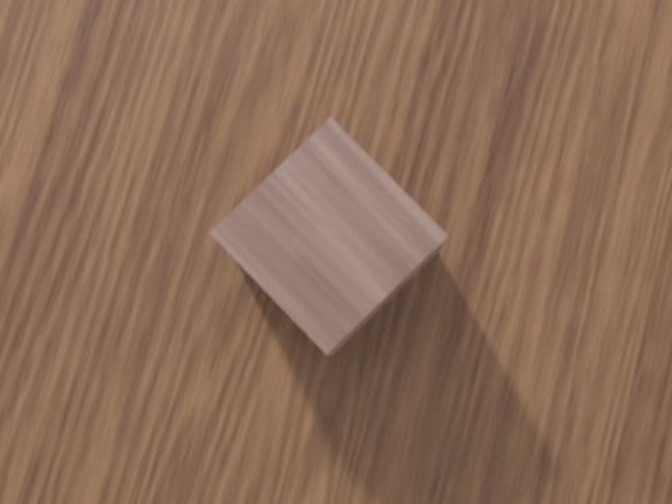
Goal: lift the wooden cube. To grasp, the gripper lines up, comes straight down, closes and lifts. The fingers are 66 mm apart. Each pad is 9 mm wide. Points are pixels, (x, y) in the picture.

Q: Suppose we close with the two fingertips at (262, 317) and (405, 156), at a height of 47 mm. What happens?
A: It's held firmly, and lifts cleanly.
